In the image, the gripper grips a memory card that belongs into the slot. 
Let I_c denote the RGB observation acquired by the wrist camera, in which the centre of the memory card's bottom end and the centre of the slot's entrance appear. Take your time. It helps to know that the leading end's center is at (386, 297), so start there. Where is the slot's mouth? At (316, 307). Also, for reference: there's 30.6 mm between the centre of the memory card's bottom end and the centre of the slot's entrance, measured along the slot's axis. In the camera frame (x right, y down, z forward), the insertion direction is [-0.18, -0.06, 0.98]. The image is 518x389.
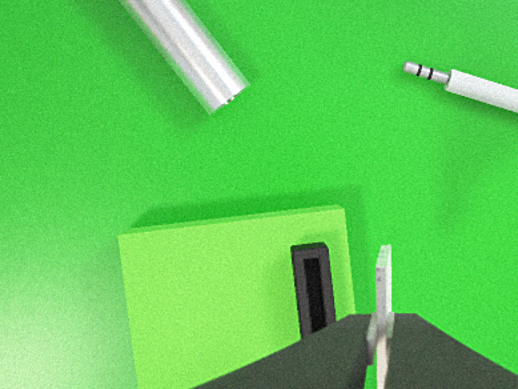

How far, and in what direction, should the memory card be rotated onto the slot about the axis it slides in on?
5 degrees counterclockwise

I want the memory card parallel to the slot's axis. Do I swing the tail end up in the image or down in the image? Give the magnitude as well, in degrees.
0 deg

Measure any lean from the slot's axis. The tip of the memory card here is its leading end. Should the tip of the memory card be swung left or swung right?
It should be swung left.

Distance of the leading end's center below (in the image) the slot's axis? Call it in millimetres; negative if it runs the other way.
-7.8

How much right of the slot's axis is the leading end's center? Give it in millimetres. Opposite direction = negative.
+13.4
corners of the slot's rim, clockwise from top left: (304, 260), (318, 258), (329, 354), (315, 356)
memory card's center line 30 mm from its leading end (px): (382, 328)
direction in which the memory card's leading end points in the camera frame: [0.01, -0.07, 1.00]
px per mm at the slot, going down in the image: 3.8
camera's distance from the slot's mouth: 21.0 cm
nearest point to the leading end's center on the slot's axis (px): (327, 334)
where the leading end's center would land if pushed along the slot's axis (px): (367, 276)
